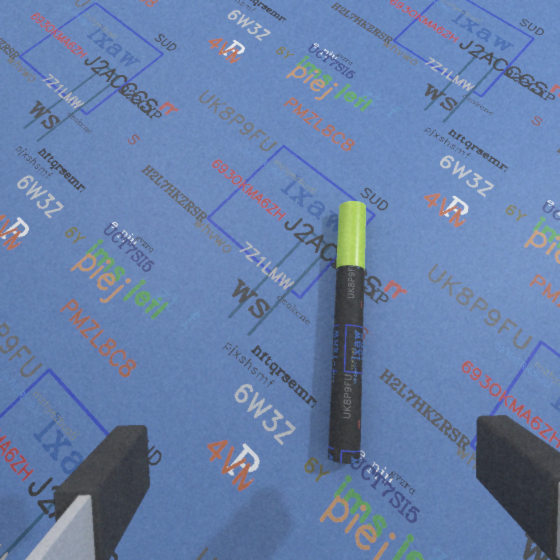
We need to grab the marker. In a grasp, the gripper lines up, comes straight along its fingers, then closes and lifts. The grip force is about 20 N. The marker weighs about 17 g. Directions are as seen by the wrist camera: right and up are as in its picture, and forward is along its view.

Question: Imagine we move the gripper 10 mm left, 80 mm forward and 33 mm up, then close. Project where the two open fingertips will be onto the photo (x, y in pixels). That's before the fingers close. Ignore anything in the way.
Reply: (186, 322) and (375, 317)

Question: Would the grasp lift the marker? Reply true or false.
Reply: true
